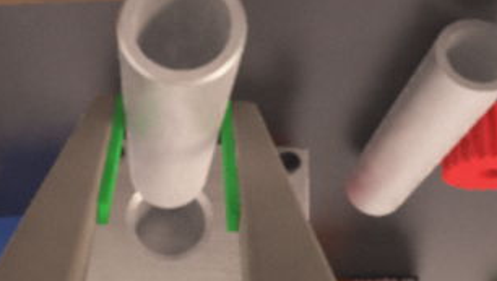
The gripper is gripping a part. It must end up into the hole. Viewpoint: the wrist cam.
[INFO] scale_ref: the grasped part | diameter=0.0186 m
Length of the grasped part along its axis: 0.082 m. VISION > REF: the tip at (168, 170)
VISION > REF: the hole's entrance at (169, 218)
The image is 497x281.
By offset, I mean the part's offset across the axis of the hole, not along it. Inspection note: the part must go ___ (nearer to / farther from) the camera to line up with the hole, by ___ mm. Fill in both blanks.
Nearer to, 3 mm

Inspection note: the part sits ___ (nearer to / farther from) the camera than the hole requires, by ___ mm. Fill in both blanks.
Farther from, 3 mm

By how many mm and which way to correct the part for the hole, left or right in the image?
1 mm right

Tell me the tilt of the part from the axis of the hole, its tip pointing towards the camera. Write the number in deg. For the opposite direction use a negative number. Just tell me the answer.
-8

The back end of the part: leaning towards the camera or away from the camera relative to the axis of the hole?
Towards
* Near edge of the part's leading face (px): (166, 207)
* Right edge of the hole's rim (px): (206, 220)
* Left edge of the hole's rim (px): (133, 216)
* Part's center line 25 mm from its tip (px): (171, 140)
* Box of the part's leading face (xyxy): [130, 134, 206, 207]
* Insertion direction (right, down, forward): [0.04, 0.37, 0.93]
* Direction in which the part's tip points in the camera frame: [0.03, 0.24, 0.97]
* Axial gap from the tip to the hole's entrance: 0.027 m
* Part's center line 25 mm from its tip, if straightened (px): (170, 125)
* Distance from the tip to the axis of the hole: 0.003 m
